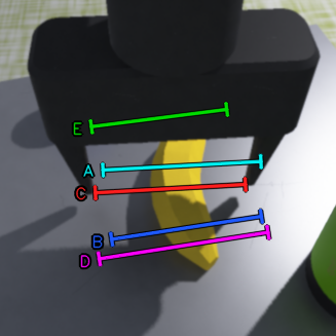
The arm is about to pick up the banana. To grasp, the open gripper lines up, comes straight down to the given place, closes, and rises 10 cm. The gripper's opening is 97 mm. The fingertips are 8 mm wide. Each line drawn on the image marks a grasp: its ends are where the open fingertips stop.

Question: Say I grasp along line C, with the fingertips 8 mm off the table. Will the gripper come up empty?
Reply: No.
